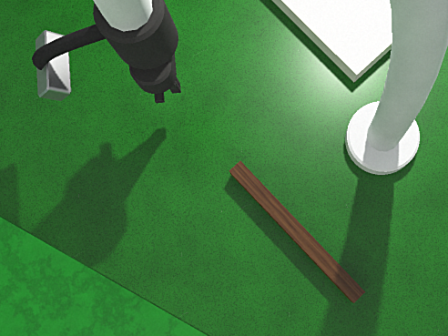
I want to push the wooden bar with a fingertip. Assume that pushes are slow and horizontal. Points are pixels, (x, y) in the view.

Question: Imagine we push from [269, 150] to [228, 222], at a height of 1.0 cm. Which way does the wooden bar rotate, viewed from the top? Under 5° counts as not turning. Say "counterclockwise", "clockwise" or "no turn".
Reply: counterclockwise
